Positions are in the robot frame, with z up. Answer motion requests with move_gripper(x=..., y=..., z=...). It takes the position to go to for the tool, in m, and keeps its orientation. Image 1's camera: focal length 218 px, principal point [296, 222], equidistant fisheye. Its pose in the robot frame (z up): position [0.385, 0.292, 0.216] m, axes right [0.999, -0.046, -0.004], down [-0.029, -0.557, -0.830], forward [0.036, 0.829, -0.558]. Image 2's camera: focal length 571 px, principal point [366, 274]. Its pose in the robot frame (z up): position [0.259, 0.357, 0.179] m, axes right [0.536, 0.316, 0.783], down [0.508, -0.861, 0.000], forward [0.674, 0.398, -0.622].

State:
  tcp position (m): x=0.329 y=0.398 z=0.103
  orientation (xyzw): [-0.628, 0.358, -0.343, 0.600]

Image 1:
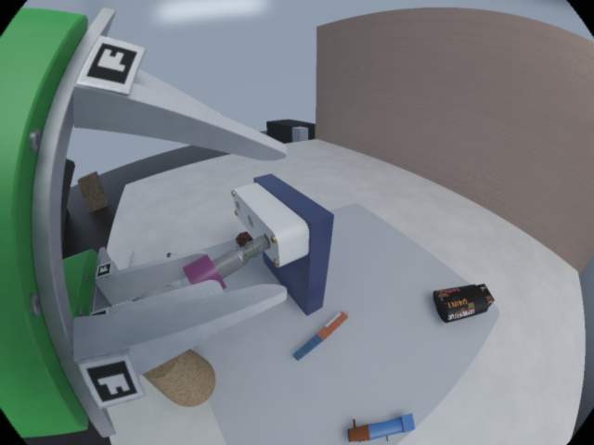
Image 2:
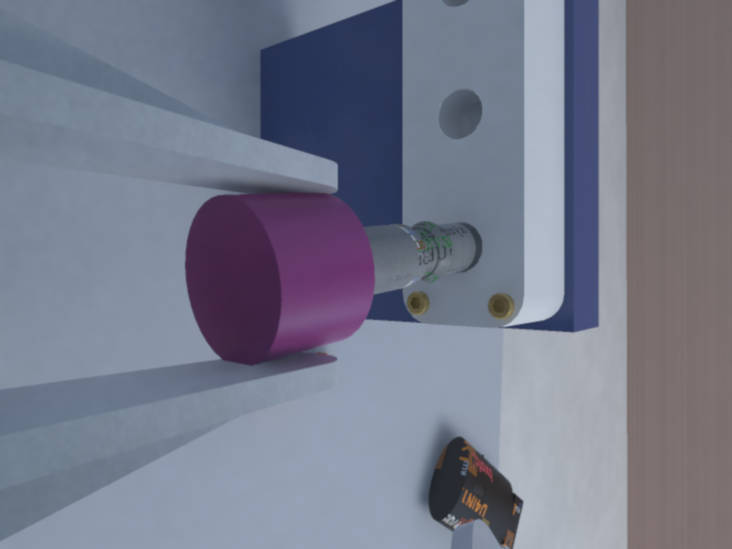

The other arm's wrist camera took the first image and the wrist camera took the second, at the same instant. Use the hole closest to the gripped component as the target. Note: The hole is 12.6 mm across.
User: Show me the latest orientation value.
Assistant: [-0.628, 0.358, -0.343, 0.600]
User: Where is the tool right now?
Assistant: x=0.329 y=0.398 z=0.103
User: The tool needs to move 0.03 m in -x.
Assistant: move_gripper(x=0.299, y=0.398, z=0.103)
